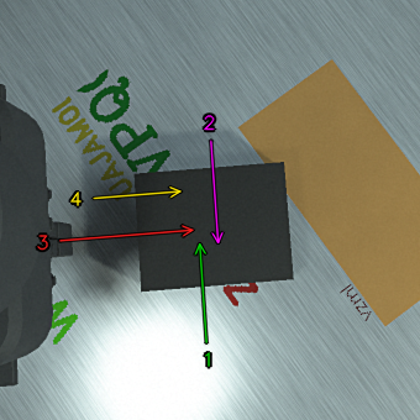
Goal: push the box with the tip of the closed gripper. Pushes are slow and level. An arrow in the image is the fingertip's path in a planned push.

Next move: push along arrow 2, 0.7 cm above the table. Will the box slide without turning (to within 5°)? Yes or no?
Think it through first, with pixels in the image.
The push goes from (210, 140) to (218, 242).
In the image, it goes mostly down.
The center of mass is at (215, 227).
The push's line passes through the center of mass.
Pushing down, through the center of mass, slides it with almost no turn.
Answer: Yes
